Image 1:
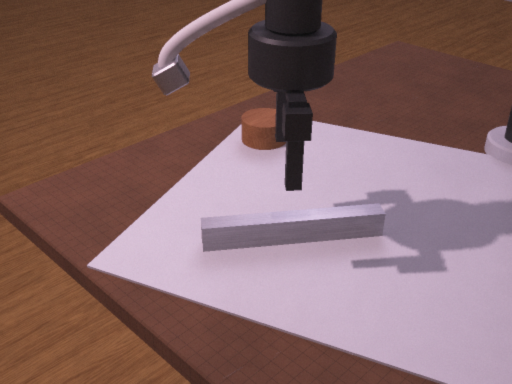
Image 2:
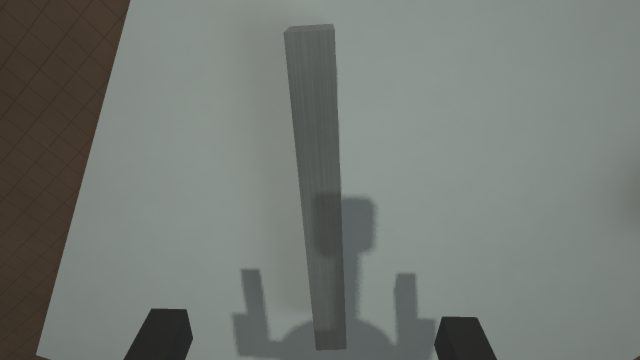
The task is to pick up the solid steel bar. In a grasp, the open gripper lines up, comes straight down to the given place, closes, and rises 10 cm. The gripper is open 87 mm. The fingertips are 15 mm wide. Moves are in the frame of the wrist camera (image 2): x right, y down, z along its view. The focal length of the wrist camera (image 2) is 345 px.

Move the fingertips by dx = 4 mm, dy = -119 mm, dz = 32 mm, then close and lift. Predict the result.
It swings in the fingers, since they grip too far from its center of mass.

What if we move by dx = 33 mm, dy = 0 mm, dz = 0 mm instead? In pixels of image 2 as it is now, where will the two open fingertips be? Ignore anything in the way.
[285, 322] and [531, 329]
